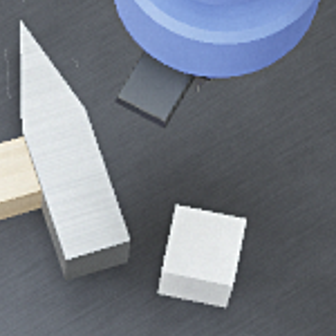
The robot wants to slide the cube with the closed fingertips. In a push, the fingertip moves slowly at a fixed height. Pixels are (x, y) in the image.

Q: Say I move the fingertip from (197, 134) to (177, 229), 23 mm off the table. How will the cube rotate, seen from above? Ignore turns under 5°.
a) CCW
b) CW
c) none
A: a
